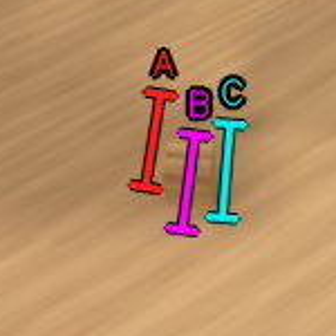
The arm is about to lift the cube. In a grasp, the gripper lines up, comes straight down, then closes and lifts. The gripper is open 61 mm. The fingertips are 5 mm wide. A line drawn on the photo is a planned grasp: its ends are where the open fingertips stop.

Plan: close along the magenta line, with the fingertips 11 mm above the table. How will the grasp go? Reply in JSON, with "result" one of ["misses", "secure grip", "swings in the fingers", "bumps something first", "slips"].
{"result": "secure grip"}
